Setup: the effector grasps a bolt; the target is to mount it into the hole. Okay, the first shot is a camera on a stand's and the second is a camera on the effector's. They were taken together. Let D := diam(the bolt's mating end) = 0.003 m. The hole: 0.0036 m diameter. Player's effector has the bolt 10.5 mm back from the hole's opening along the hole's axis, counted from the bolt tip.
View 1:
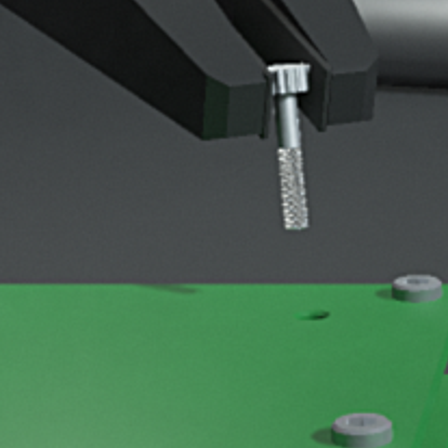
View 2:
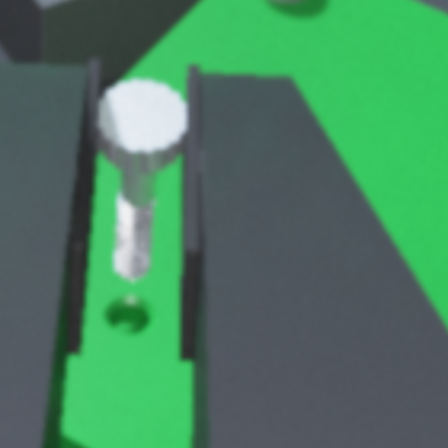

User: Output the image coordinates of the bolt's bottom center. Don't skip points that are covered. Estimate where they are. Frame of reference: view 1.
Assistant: (296, 227)
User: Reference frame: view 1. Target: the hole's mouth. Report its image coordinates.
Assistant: (311, 315)
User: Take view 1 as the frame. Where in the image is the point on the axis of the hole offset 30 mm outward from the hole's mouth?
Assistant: (302, 80)
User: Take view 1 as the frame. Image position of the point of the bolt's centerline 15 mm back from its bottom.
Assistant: (285, 109)
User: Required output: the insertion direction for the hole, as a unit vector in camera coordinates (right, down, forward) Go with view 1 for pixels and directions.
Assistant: [0.03, 0.99, 0.15]
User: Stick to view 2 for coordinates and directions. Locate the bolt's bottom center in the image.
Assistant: (132, 266)
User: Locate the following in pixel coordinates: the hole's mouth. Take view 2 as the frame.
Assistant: (130, 315)
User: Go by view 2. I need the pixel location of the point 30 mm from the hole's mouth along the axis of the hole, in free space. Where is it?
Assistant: (141, 69)
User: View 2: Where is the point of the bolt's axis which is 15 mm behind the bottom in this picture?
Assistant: (139, 157)
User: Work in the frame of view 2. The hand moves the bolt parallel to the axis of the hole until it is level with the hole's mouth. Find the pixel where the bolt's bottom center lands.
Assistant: (128, 346)
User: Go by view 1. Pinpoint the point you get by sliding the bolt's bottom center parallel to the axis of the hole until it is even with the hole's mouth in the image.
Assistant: (299, 308)
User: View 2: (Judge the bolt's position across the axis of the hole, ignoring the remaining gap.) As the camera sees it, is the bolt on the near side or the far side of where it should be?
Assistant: the near side
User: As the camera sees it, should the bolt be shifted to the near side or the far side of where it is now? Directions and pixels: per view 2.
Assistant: the far side
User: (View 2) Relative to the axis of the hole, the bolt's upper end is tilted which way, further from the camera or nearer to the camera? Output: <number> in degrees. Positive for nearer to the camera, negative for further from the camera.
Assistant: +7
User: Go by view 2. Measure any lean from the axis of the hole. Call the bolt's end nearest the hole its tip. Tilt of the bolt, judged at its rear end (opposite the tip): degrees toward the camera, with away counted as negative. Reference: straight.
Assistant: 7°
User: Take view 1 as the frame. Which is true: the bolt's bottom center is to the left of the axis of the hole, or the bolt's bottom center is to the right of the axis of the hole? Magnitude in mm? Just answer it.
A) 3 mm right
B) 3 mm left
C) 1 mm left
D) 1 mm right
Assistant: C
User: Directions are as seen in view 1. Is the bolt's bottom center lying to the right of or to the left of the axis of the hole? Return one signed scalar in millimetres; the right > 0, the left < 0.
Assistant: -1
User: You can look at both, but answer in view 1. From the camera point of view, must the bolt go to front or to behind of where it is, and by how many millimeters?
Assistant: To front, 3 mm
